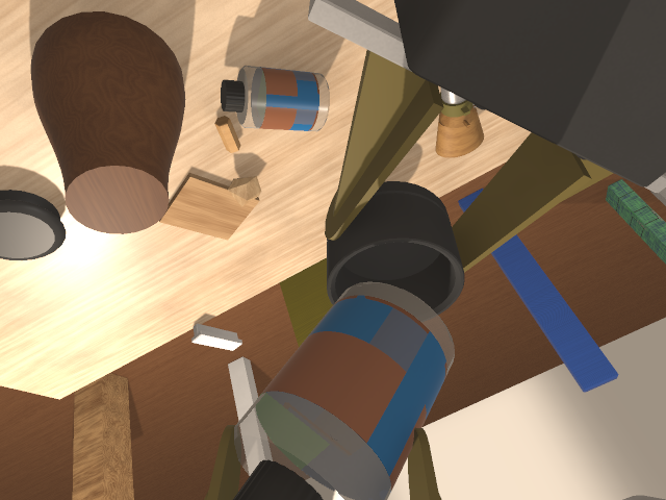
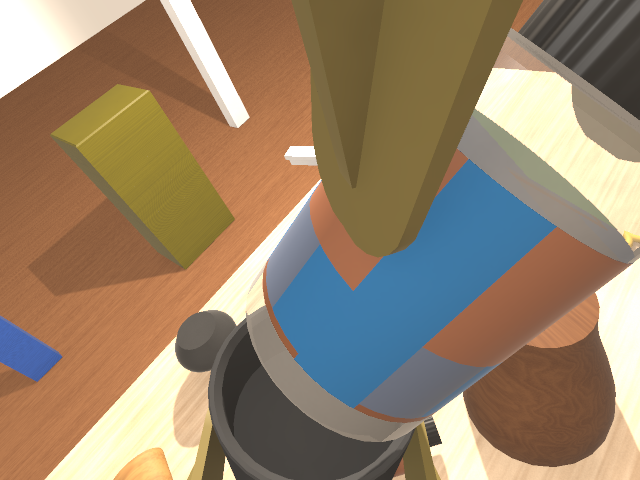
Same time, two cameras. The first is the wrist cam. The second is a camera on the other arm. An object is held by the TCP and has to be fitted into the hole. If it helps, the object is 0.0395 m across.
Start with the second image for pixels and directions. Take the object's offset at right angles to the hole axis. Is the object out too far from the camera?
No
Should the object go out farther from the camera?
Yes
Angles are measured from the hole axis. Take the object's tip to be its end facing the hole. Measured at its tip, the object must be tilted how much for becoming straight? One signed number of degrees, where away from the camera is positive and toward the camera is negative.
+12°
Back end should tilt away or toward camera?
toward
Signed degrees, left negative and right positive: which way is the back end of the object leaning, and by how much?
+29°
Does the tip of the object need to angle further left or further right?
Further right
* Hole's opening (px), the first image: x=395, y=288
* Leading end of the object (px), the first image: x=395, y=328
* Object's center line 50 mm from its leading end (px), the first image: x=308, y=465
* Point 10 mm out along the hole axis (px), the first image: x=398, y=311
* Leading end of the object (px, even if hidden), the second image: x=336, y=343
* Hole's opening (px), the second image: x=315, y=377
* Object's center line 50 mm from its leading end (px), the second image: x=538, y=126
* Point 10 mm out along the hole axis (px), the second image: x=315, y=356
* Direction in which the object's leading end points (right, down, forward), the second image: [-0.51, 0.69, 0.51]
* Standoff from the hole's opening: 20 mm
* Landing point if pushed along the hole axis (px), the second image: x=332, y=389
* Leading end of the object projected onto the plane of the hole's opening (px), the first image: x=389, y=280
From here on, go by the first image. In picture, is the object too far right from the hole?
No
